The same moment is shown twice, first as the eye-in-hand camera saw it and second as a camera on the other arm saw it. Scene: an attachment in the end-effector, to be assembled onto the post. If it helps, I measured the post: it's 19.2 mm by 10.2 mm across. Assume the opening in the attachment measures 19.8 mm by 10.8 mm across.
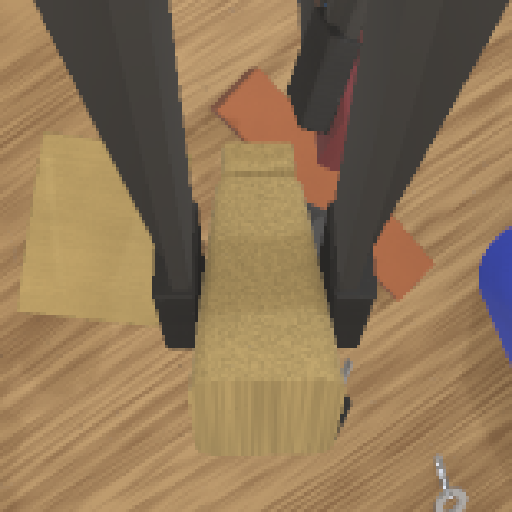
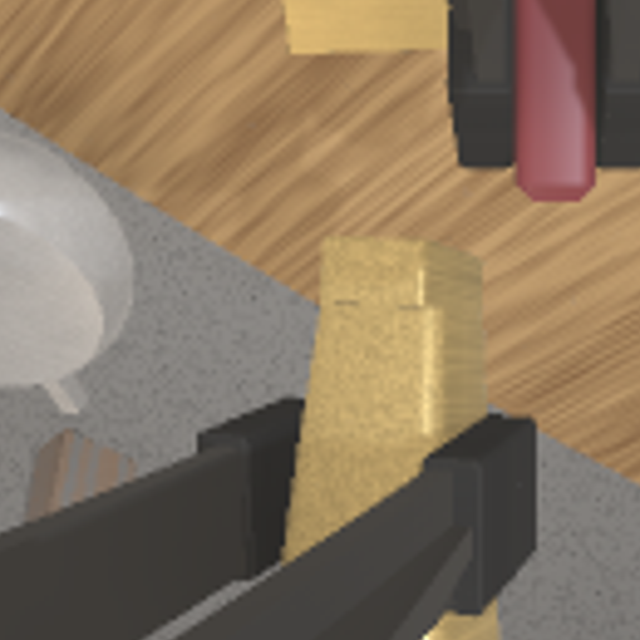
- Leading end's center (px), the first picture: (257, 182)
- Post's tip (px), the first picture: (350, 153)
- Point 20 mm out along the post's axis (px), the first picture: (356, 228)
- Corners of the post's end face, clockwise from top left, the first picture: (350, 132), (376, 137), (350, 173), (326, 168)
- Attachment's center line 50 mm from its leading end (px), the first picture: (264, 372)
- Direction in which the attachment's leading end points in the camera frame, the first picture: [0.00, -0.82, 0.58]
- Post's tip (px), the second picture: (554, 197)
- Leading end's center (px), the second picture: (407, 248)
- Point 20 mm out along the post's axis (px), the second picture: (553, 346)
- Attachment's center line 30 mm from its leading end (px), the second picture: (396, 463)
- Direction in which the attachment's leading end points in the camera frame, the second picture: [0.04, -0.98, 0.20]
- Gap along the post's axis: 7.5 mm
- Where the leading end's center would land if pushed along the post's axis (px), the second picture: (407, 194)
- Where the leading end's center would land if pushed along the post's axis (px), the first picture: (257, 155)
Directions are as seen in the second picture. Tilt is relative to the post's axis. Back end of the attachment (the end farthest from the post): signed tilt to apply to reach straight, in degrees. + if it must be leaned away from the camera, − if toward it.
12°
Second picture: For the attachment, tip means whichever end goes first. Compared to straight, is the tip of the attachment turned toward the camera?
No
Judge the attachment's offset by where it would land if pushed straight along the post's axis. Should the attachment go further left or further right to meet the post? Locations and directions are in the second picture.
right
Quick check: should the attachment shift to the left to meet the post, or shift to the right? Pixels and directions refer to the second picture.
It should shift to the right.
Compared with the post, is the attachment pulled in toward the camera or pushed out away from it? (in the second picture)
Pushed out
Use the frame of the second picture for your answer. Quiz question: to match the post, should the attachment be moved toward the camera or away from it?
Toward it
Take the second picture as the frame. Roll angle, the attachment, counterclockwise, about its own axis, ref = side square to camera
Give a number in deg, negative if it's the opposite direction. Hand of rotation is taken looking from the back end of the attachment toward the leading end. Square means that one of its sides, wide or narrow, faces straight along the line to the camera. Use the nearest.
+22
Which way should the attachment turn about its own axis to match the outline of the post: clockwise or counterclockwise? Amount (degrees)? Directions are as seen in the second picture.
Clockwise, 16°
